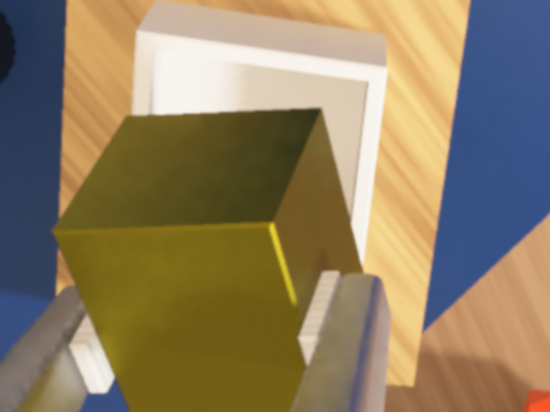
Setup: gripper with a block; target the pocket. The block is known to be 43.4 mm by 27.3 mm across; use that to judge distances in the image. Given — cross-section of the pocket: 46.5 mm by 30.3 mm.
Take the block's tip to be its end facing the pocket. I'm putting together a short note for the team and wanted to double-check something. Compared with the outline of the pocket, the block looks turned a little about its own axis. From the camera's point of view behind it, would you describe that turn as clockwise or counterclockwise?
Counterclockwise
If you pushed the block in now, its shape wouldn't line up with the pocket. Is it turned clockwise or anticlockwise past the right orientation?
It's turned anticlockwise past it.
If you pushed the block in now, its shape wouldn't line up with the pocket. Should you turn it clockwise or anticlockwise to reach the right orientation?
Turn it clockwise.
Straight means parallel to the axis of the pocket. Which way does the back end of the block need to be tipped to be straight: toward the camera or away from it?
The back end needs to be tipped toward the camera.
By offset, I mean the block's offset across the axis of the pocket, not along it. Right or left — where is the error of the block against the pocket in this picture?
Right
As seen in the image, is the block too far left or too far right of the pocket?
Too far right
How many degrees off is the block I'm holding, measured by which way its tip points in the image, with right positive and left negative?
8°
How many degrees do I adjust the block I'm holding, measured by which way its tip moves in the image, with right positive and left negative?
-8°
